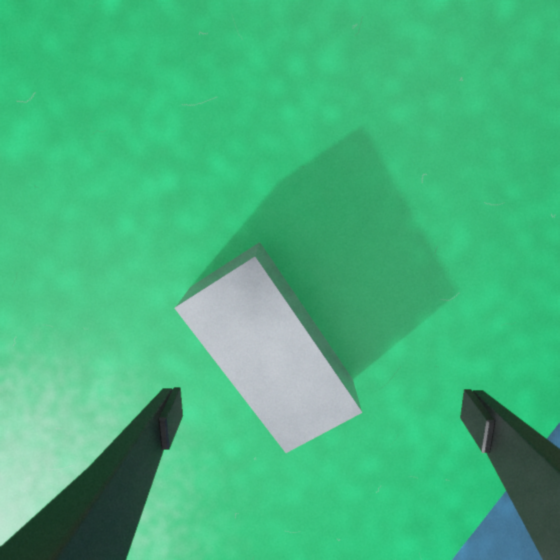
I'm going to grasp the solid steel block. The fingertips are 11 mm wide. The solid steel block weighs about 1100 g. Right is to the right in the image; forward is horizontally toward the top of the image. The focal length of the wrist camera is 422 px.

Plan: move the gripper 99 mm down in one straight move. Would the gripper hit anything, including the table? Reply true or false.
true
